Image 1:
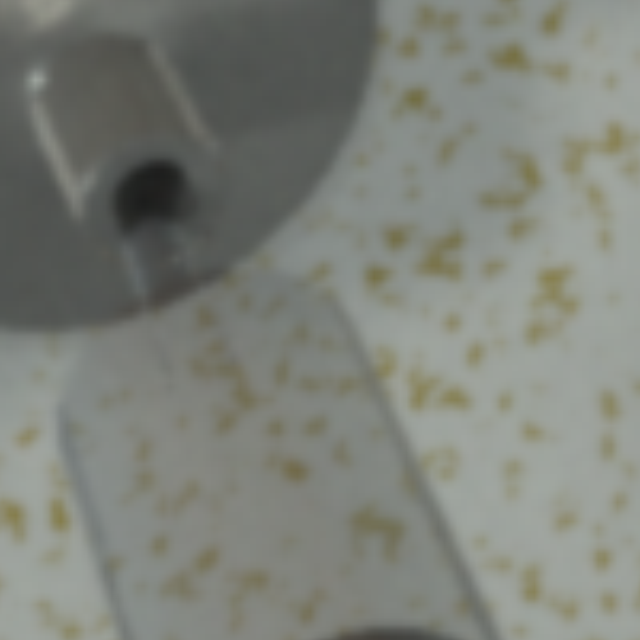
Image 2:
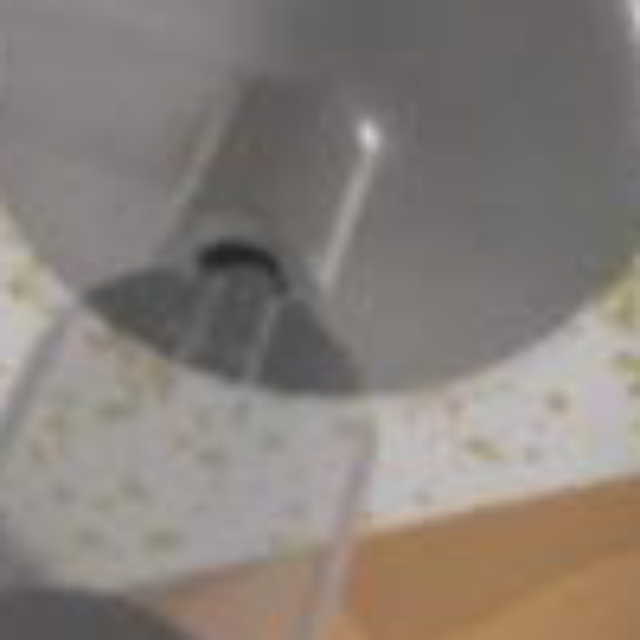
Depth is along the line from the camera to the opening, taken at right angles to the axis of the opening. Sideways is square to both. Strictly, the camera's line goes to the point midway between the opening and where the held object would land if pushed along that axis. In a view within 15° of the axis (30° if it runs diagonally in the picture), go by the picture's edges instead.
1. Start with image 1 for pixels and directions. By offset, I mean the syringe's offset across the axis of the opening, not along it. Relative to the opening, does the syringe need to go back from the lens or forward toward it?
Forward toward the lens, 1.0 mm.

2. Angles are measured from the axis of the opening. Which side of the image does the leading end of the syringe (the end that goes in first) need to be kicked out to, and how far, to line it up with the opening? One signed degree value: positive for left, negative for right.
2.9°

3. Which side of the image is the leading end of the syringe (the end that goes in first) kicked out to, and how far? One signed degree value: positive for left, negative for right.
-2.9°

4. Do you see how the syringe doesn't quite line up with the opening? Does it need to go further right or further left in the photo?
It needs to go further right.

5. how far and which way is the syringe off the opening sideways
1.3 mm left

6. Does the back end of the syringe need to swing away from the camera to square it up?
No

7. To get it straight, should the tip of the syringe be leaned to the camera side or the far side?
Lean it 4.9° to the far side.
